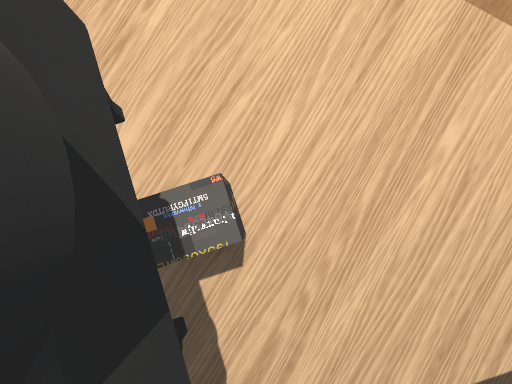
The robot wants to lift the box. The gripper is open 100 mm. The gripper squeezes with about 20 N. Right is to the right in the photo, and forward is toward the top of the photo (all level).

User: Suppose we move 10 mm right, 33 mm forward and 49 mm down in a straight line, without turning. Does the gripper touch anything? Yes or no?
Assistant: No
